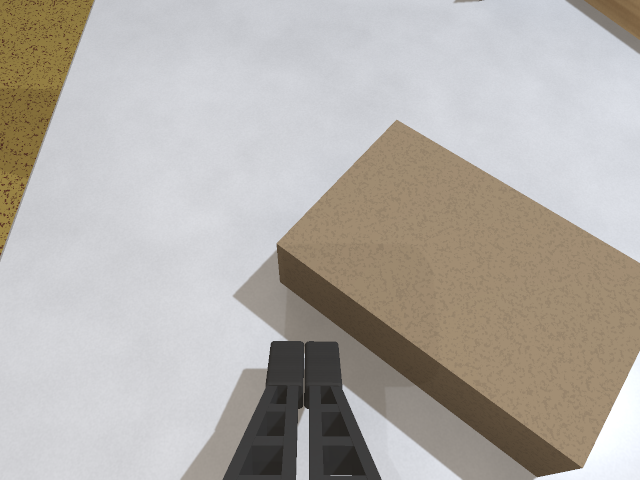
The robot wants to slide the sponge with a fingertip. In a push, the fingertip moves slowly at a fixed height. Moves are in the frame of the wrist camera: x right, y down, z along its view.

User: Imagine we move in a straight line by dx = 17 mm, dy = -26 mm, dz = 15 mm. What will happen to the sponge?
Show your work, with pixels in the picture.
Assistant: The push goes from [304, 352] to [357, 261].
In the picture, it goes mostly up.
The center of mass is at [460, 282].
The push's line passes left of the center of mass.
Pushing up, left of the center of mass, turns it clockwise.
Answer: It slides, and turns clockwise by about 20° (seen from above).
